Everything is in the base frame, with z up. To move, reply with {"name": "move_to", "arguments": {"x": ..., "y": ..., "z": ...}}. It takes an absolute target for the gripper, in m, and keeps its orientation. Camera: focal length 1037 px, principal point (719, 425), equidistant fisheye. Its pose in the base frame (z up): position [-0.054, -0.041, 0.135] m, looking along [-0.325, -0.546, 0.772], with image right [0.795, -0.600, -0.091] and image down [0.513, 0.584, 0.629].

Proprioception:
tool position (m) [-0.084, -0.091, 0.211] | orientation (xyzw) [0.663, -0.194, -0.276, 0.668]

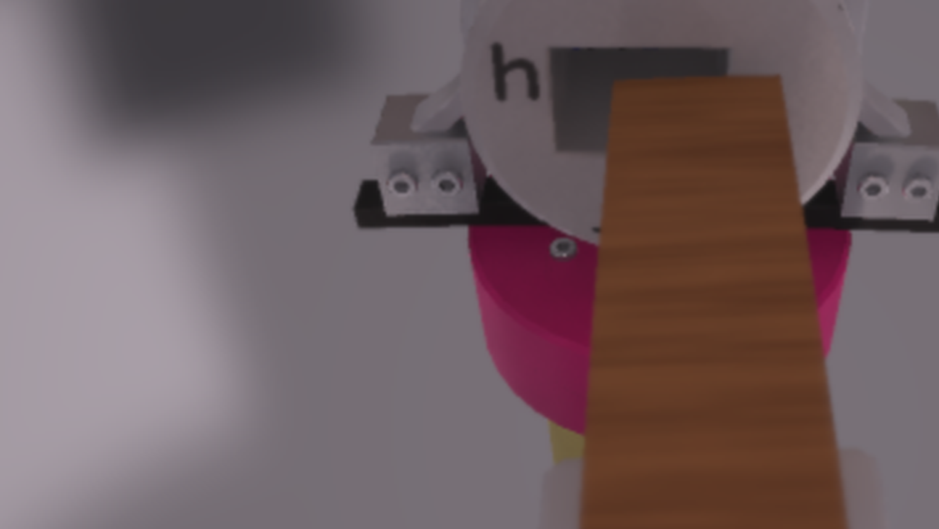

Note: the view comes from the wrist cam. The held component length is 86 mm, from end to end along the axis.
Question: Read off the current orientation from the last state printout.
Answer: [0.663, -0.194, -0.276, 0.668]
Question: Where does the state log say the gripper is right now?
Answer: [-0.084, -0.091, 0.211]
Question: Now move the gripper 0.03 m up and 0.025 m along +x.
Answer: {"name": "move_to", "arguments": {"x": -0.059, "y": -0.091, "z": 0.241}}
